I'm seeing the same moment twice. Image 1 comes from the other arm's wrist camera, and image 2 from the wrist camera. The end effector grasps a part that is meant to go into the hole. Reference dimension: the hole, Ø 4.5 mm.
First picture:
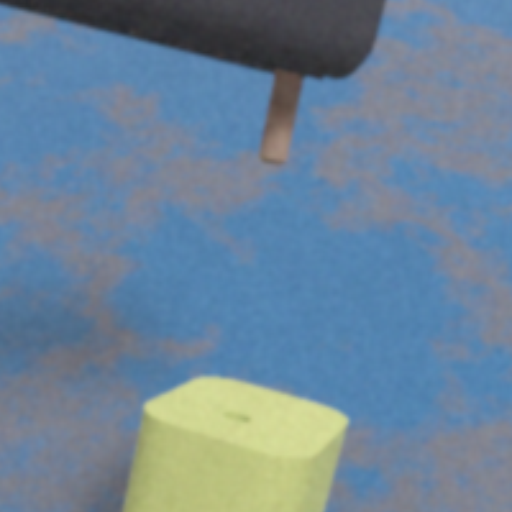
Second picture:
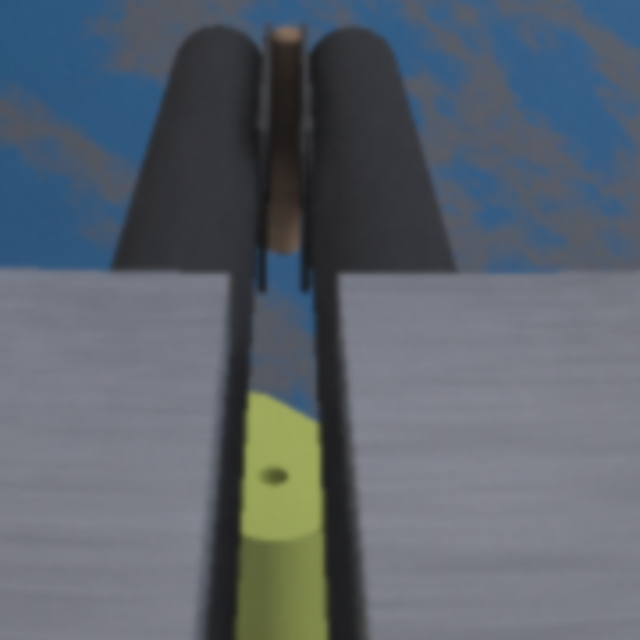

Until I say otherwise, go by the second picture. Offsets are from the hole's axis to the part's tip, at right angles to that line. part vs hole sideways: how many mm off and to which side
1.1 mm, right
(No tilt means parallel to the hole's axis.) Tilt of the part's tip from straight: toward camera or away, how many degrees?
Away, 2°
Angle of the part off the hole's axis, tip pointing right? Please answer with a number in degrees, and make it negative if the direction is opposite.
0
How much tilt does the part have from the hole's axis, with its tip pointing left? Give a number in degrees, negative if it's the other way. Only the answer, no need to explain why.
0
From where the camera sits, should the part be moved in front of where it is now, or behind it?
behind
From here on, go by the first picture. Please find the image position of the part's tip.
(271, 163)
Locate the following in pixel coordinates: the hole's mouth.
(236, 416)
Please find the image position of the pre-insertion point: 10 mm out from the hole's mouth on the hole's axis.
(250, 354)
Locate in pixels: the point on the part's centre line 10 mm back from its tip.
(286, 88)
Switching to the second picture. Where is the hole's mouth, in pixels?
(272, 476)
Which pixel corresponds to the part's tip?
(282, 250)
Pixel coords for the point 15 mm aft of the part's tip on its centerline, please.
(284, 140)
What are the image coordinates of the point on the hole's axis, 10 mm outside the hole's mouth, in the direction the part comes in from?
(273, 417)
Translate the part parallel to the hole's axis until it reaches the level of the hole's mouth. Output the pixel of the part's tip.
(280, 494)
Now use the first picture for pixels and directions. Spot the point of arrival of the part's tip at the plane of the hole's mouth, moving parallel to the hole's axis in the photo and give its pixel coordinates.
(214, 418)
